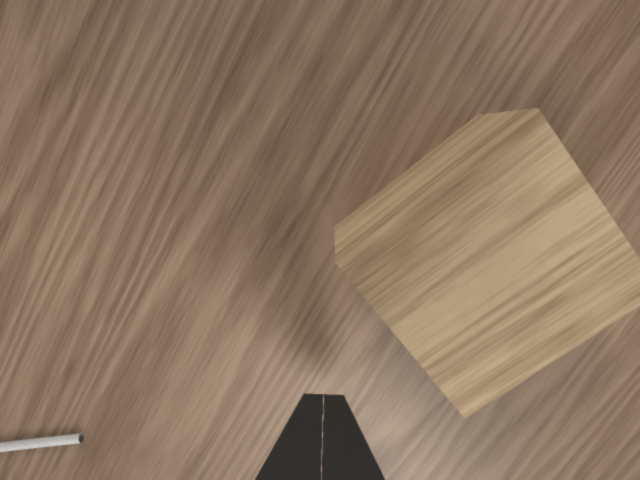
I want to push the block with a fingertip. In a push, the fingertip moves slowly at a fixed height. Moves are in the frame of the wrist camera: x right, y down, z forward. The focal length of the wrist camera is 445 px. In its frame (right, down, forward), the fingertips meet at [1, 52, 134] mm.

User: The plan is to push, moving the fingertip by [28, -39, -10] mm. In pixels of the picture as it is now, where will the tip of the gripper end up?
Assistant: [425, 288]

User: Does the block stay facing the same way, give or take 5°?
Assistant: Yes.

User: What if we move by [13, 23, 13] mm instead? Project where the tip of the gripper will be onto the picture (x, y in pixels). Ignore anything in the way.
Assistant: [362, 469]

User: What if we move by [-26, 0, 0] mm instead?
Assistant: [236, 413]

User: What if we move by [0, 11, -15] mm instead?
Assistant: [323, 478]

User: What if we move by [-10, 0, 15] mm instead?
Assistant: [294, 395]
